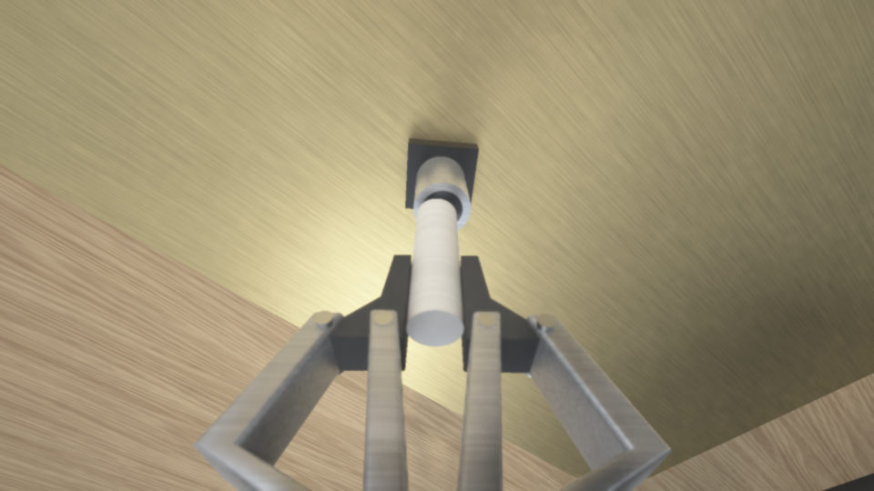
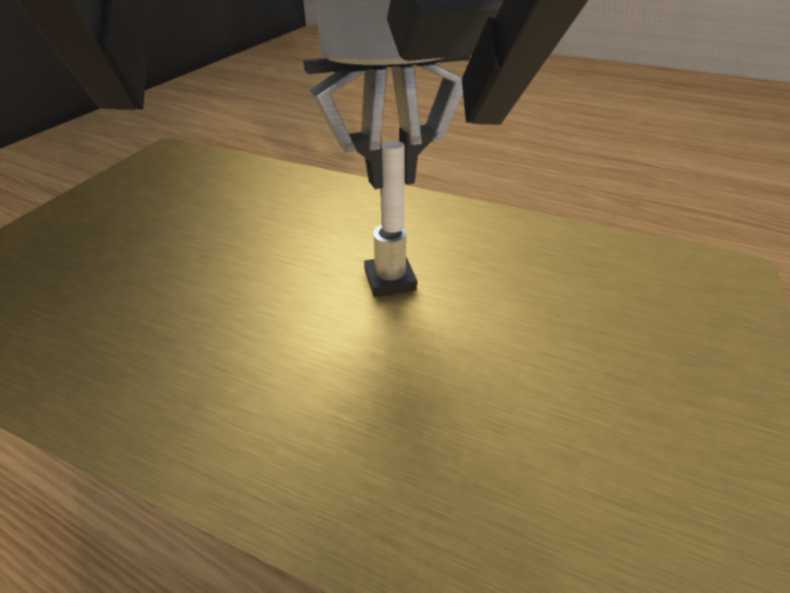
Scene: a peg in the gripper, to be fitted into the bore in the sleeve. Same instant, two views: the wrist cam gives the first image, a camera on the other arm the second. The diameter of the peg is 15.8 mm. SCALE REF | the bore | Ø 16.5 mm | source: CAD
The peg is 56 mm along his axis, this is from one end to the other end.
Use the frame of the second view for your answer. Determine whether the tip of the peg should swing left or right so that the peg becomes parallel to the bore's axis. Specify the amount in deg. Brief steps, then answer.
Tip at [392, 226]
50 mm back along its center line: [391, 154]
If it were straight, that would be at [393, 158]
The difference has a component of 2.0 px left
At about 1.61 px/mm, that's 2.0 / 1.61 = 1.2 mm
Its rear end leans asin(1.2 / 50) = 1° that way, so its tip points right
Final answer: 1° left
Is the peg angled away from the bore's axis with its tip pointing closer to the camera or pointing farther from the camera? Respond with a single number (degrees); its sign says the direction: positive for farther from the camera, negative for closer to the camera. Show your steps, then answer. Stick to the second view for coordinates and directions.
If it were straight, the peg would be seen about 56° from end-on
It's seen about 64° from end-on
Its rear end leans 64 - 56 = 8° farther from the camera, so its tip points closer to the camera
Final answer: -8
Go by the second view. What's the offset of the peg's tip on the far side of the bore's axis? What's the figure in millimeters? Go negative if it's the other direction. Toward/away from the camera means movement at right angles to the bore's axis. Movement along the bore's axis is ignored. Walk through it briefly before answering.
The second view: tip at [392, 226], bore at [390, 232]
The first view: tip at [436, 216], bore at [442, 209]
Let g be the gap along the axis, d the offset away from the second view's camera, and s the offset to the right in the second view
s ≈ 1.8 mm
In the second view it looks 3.9 mm out along the axis: 0.82 g + 0.57 d = 3.9
In the first view it looks 2.3 mm out along the axis: 0.43 g + 0.83 d - 0.35 s = 2.3
Solving: g = 3.6 mm, d = 1.7 mm
Final answer: 1.7
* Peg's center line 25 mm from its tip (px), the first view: [436, 256]
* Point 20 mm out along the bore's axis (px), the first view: [443, 233]
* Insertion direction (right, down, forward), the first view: [-0.02, -0.51, 0.86]
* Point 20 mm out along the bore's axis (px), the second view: [390, 207]
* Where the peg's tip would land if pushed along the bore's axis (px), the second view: [392, 231]
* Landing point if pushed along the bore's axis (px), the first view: [436, 212]
